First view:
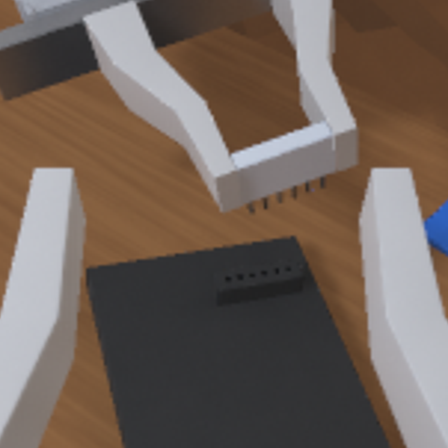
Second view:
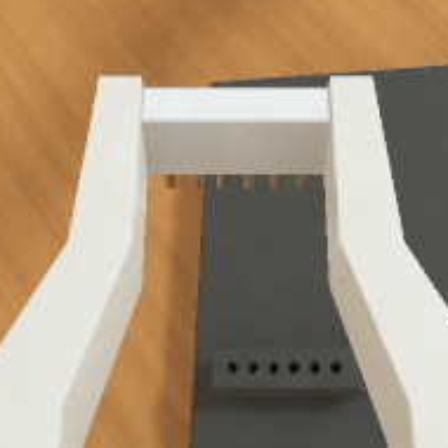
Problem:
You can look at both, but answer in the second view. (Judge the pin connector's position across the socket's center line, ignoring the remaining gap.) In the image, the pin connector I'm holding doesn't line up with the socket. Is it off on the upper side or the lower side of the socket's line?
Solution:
upper
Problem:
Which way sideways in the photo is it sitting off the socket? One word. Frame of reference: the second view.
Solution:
right
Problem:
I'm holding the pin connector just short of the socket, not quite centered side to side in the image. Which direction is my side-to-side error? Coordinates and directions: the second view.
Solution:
Rightward.
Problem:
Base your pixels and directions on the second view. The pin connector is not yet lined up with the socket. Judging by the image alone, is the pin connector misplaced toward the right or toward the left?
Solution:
Toward the right
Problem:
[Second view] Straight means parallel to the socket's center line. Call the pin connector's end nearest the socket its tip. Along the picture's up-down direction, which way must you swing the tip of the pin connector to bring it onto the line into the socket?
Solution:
Upward
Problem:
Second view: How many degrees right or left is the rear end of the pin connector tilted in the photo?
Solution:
14.1° right.
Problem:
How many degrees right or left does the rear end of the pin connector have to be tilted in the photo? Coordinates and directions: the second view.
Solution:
14.1° left.
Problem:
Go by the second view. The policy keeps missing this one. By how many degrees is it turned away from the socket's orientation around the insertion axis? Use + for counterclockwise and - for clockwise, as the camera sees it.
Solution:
3.4°
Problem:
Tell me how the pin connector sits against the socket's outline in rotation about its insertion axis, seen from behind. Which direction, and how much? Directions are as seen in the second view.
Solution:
Counterclockwise, 3.4 degrees
